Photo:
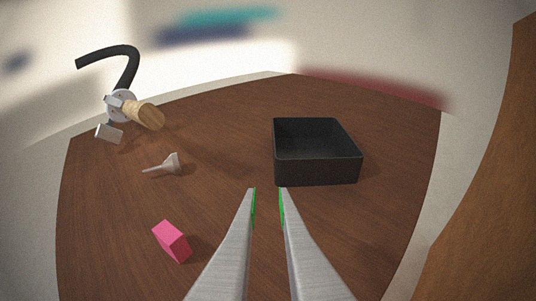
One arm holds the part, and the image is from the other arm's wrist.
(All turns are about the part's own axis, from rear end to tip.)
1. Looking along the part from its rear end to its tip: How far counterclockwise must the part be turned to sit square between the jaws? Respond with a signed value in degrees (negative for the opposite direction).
-15
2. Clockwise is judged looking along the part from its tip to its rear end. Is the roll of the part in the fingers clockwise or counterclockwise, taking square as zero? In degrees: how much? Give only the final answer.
15° clockwise
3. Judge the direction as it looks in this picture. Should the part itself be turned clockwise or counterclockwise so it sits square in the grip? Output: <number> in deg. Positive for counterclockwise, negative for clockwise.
15
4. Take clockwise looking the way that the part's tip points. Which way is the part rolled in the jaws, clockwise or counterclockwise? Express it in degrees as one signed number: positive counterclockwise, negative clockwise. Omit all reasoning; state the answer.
15
